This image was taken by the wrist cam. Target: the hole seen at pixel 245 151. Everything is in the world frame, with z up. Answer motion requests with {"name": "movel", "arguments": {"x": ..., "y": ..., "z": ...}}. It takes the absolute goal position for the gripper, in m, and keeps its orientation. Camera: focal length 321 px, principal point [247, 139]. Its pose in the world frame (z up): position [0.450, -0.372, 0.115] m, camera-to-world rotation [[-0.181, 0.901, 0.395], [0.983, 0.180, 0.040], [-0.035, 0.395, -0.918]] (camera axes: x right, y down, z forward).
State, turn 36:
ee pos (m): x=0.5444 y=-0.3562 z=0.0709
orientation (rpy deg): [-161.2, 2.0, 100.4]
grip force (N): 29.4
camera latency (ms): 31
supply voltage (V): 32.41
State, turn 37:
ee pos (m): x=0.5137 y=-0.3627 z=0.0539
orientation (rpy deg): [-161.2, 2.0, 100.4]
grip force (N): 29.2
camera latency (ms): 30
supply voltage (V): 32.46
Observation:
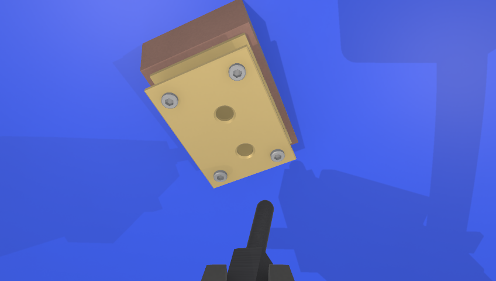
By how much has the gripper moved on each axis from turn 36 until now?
x=-0.0307 y=-0.0065 z=-0.0170
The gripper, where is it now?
x=0.5137 y=-0.3627 z=0.0539
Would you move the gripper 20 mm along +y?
{"name": "movel", "arguments": {"x": 0.5137, "y": -0.3427, "z": 0.0539}}
